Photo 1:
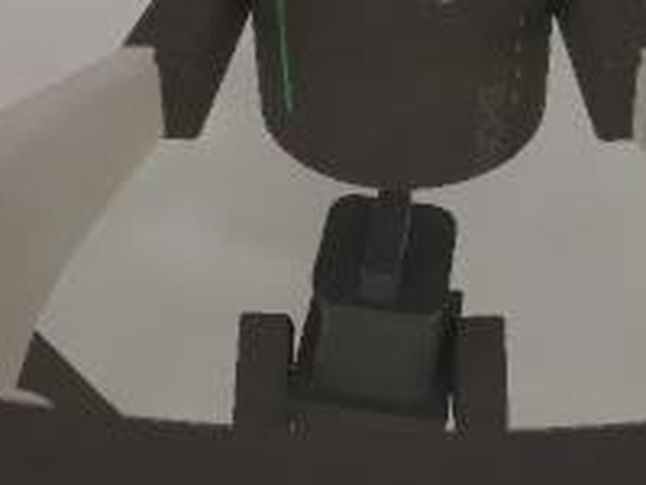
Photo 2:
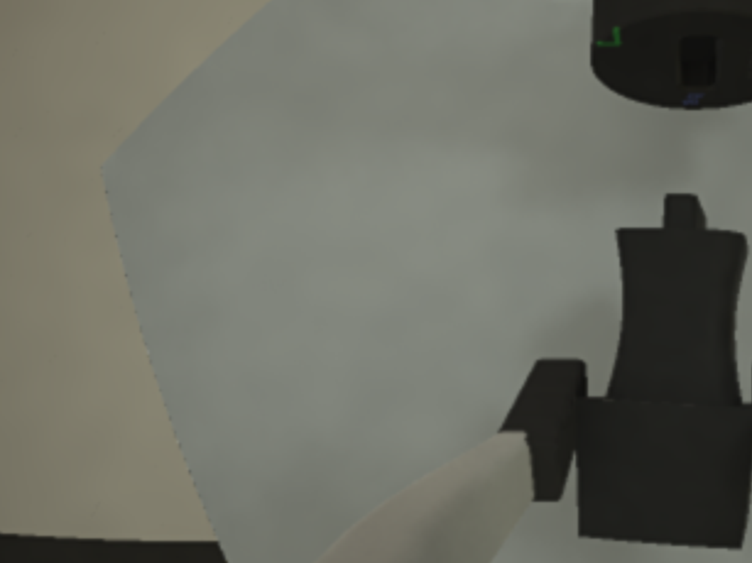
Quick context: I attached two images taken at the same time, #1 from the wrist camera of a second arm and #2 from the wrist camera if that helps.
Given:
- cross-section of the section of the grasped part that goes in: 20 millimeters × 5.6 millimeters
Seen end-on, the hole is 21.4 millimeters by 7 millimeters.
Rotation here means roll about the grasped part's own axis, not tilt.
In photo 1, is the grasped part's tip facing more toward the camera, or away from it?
toward

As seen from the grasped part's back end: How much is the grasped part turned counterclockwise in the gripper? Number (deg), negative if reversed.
+7
